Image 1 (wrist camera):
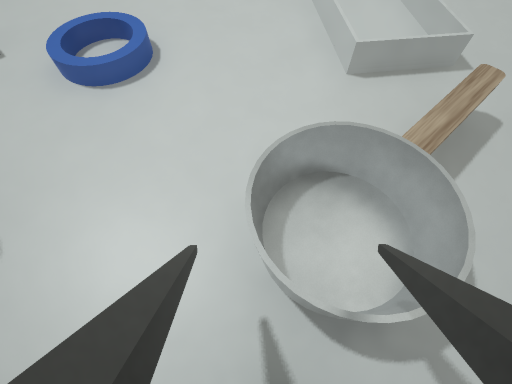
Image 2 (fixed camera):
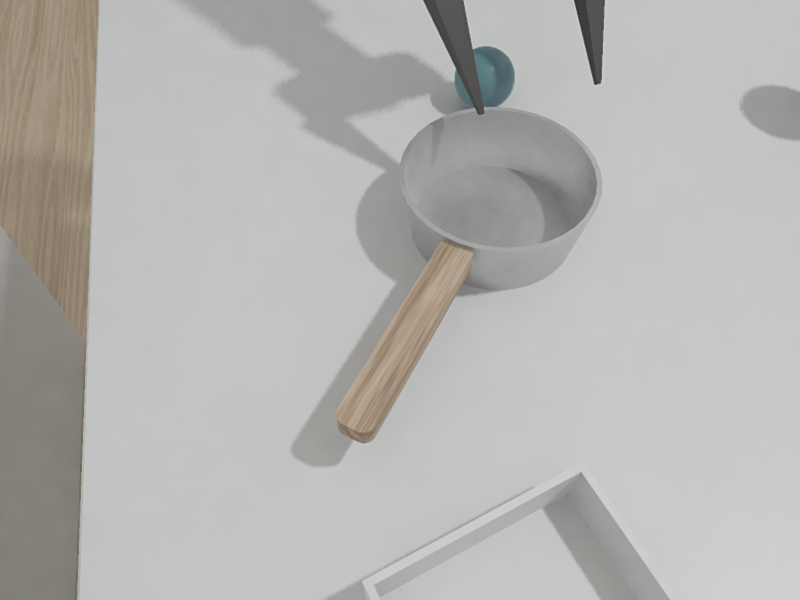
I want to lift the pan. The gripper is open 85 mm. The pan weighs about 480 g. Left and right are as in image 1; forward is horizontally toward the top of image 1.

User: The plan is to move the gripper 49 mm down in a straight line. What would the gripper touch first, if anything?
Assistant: The pan
